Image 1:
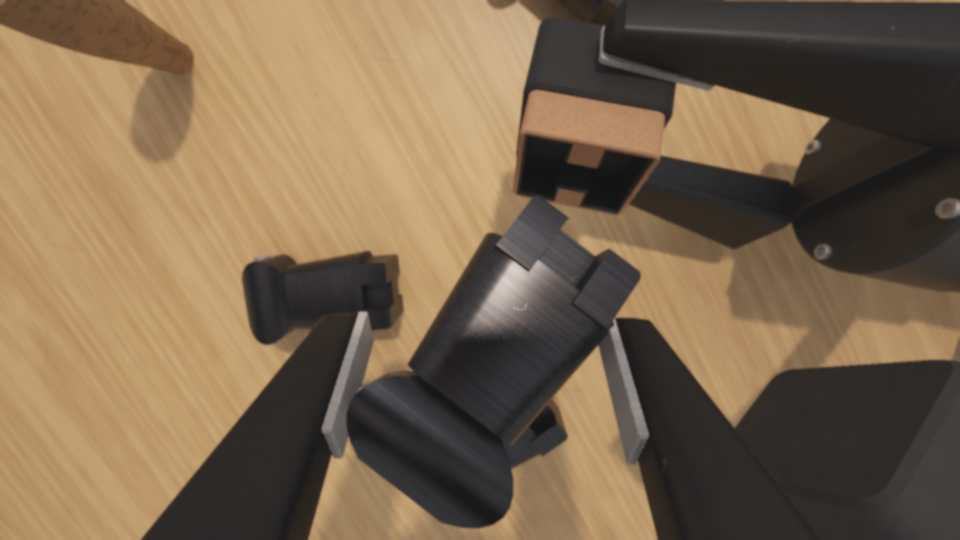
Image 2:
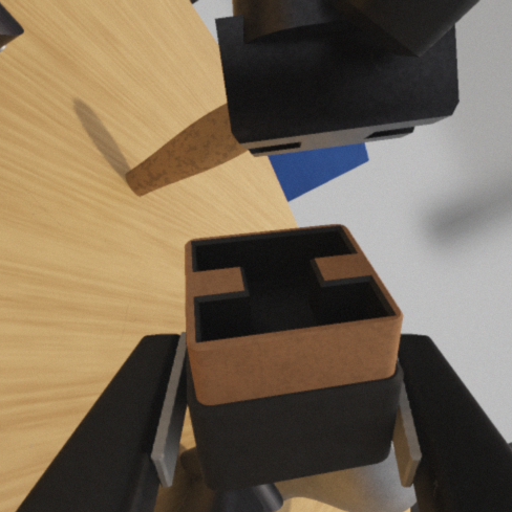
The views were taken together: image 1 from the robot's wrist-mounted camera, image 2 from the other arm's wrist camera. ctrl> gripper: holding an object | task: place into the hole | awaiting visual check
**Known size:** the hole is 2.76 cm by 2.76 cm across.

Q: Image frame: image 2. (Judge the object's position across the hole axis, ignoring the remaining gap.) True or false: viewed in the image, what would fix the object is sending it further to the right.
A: False
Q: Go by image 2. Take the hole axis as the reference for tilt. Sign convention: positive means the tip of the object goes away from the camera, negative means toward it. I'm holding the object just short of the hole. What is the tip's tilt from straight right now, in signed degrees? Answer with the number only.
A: -23
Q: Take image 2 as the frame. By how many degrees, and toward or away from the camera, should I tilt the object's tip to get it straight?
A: 23 degrees, away from the camera.
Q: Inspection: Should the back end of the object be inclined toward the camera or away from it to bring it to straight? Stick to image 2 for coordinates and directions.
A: The back end should be inclined 23° toward the camera.
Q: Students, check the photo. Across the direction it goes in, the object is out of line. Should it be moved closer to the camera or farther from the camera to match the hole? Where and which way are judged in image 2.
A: Closer
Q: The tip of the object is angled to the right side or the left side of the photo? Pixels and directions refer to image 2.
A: It is angled to the right side.
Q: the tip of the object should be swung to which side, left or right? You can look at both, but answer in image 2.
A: left
